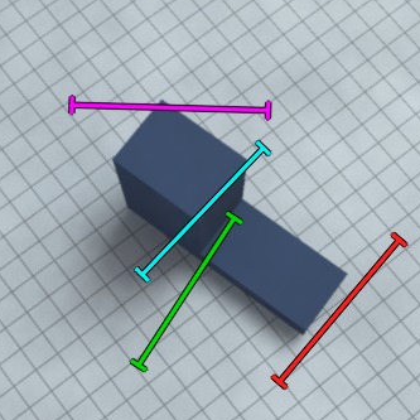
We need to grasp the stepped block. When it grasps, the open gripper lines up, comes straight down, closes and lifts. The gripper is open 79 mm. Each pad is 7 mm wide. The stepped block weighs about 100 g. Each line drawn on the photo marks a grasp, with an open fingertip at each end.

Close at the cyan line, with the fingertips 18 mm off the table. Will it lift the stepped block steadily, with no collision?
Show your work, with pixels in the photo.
Open fingertips: [142, 274] and [263, 148]
Way in: clear.
The fingers overlap it by 46 mm from their tips.
Width at the pads: 32 mm
Once gripped, the pads press on it about 5° from head-on.
Weight: about 100 g
Center of mass: [202, 203], 1 mm horizontally from the middle of where it's gripped
The pads can hold that.
Answer: Yes
